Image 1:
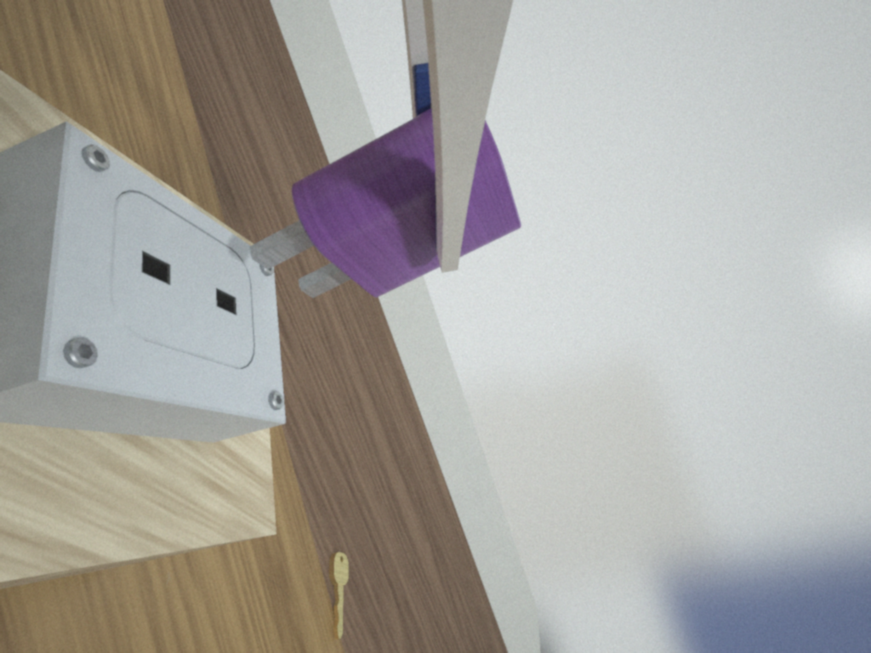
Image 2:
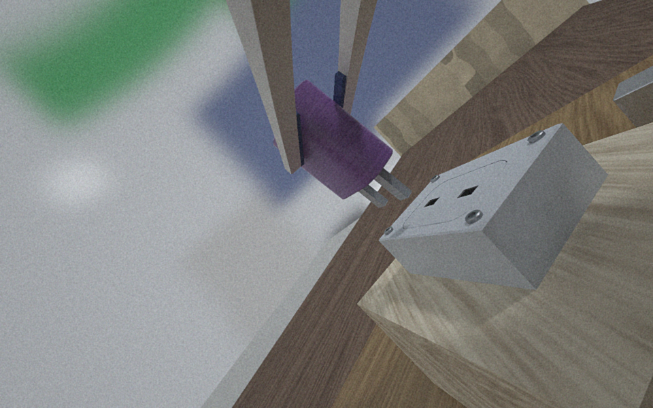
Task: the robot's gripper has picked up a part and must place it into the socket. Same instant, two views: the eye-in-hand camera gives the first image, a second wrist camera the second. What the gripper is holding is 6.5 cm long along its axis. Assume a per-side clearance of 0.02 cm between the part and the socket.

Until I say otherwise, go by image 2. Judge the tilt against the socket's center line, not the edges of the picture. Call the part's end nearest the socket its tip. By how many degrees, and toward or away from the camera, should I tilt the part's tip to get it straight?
5 degrees, toward the camera.
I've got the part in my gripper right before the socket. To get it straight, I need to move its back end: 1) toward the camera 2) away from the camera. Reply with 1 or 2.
2
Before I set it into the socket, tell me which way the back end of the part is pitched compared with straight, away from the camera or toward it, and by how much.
Toward the camera by 5°
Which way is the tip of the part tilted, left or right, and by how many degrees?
Right, 7 degrees
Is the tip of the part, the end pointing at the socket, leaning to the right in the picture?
Yes
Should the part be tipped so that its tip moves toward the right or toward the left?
Its tip should move toward the left.
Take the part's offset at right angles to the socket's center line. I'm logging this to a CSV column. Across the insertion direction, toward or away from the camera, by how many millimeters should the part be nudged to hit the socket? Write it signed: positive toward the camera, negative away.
13.0
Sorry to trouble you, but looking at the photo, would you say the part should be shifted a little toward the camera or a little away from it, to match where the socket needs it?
toward
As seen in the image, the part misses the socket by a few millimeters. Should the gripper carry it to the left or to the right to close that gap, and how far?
To the right, 18.0 mm
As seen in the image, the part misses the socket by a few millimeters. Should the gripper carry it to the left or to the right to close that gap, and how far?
To the right, 18.0 mm
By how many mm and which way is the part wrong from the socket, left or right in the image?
18.0 mm left
